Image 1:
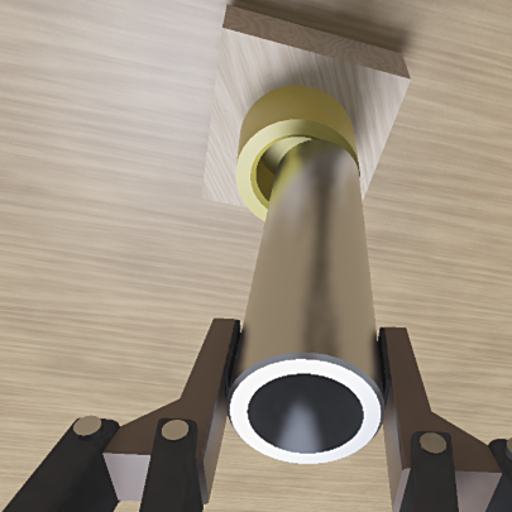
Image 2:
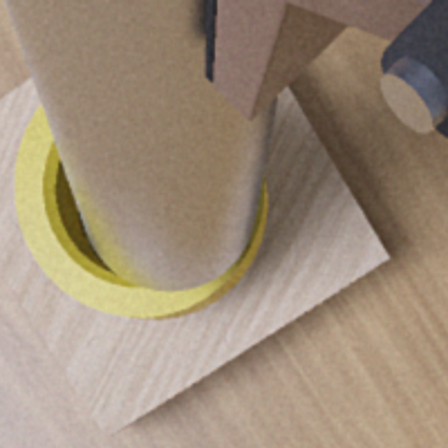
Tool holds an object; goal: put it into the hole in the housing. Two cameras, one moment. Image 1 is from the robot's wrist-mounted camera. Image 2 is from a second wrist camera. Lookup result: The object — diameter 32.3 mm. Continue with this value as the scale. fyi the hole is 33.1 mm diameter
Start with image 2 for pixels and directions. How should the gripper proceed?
Tilt the object's back end 5 degrees left and 10 degrees toward the bottom of the picture, pivoting on its tip. Shift the object 6.4 mm left and 3.7 mm toward the top of the picture. Then push it straight in.
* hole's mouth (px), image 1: [298, 179]
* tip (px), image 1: [317, 182]
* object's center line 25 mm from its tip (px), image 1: [315, 211]
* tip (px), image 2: [169, 205]
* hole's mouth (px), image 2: [138, 188]
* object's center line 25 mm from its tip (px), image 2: [165, 158]
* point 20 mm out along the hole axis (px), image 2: [122, 172]
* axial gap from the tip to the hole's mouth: 4.9 mm
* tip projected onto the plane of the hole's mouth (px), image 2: [172, 208]
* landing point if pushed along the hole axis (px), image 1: [316, 175]

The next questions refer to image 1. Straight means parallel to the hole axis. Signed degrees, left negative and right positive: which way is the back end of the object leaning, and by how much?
-3°

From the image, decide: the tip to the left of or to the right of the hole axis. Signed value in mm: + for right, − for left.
+7.3

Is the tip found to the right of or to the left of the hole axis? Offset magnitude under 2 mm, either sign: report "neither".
right
